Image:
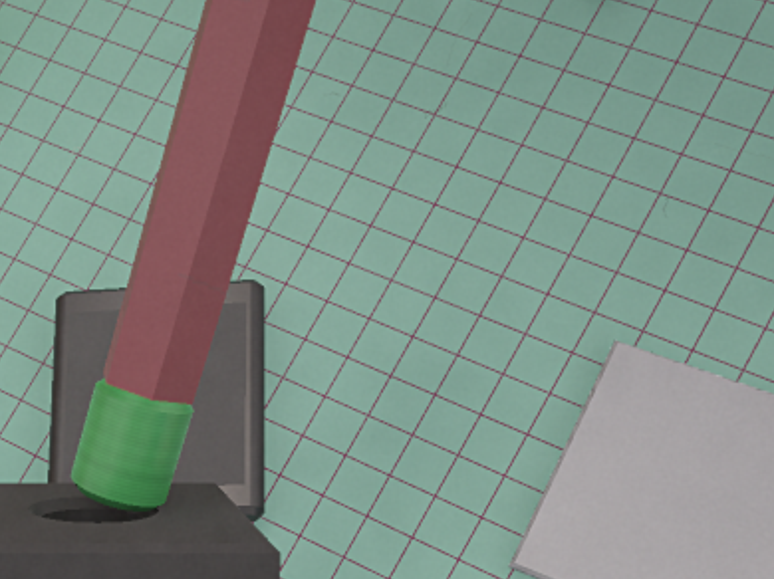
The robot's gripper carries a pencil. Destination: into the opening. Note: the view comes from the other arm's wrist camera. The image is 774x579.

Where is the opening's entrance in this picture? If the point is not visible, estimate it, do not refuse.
[92, 509]
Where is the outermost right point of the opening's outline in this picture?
[147, 510]
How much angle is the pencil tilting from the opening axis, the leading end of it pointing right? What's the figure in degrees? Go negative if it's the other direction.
-14
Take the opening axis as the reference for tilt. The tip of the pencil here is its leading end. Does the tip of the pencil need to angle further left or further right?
Further right
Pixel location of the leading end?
[115, 495]
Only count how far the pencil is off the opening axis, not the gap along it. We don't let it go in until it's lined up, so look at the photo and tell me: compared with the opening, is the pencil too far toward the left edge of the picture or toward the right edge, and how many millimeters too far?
Toward the right edge, 2.5 mm
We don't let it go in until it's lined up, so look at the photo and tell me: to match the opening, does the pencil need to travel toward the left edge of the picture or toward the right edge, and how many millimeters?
Toward the left edge, 2.5 mm
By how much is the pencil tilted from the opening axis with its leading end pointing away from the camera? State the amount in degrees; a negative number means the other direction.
6
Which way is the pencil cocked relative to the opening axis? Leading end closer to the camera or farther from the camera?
Farther
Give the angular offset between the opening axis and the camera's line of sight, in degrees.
78 degrees
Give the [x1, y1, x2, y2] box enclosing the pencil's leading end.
[77, 480, 154, 511]
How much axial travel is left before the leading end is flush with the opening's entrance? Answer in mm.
1.3 mm
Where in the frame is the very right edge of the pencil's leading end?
[154, 505]
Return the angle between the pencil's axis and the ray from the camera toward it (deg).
74 degrees
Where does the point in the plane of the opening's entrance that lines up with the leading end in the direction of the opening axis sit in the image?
[115, 507]
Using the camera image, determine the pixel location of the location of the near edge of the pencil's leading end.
[114, 507]
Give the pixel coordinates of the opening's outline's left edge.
[38, 508]
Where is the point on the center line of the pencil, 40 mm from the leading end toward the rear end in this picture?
[224, 122]
